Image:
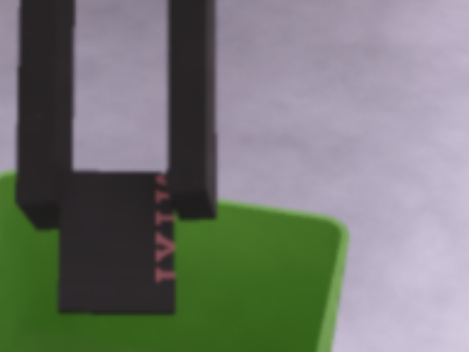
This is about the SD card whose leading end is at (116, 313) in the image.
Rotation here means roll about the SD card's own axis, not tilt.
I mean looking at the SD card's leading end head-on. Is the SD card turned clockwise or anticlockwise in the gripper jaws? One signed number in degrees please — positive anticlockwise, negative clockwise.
-12
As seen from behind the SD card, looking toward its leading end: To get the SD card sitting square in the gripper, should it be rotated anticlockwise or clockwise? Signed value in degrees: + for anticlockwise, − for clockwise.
-12
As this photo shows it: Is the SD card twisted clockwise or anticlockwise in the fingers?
clockwise
